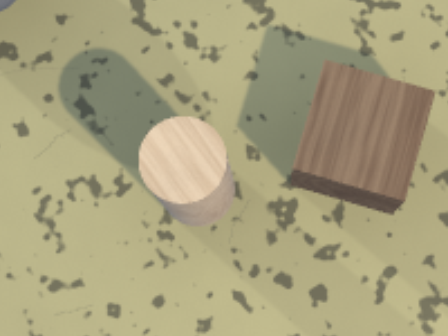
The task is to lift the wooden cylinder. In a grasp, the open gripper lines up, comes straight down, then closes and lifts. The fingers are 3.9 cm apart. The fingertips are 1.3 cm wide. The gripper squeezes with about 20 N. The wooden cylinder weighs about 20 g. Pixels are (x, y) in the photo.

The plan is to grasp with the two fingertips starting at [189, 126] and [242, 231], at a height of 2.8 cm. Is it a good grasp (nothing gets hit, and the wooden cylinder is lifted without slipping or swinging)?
Yes.
